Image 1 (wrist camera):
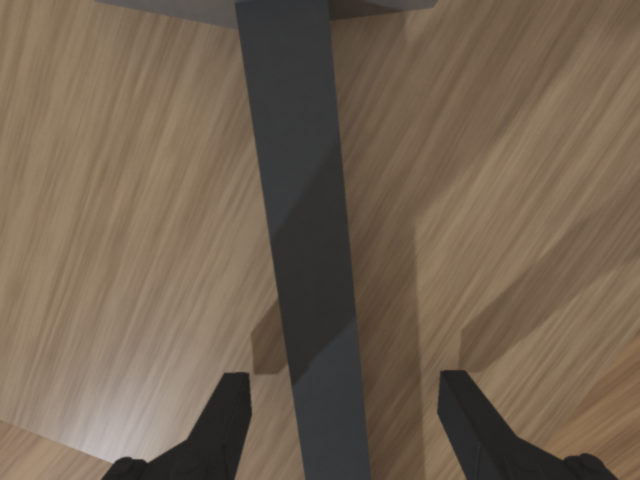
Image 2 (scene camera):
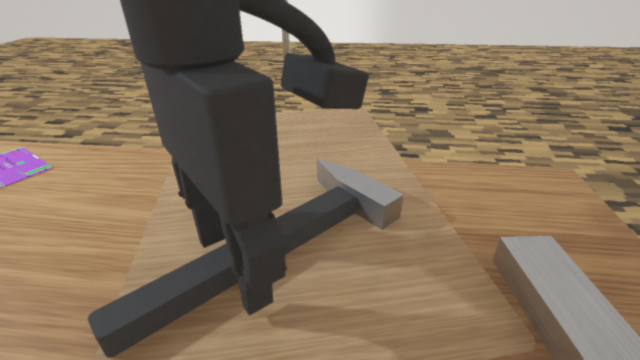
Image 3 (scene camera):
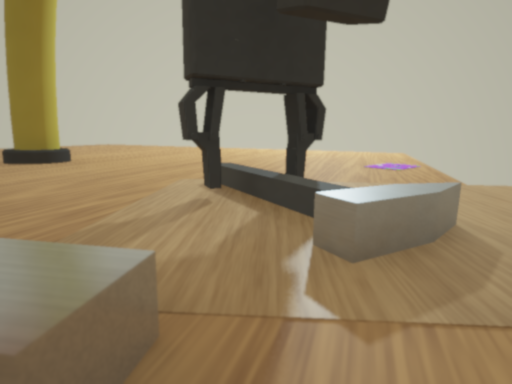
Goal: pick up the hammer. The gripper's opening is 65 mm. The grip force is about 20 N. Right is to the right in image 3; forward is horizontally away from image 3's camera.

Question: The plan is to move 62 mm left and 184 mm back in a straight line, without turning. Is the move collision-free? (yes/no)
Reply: no
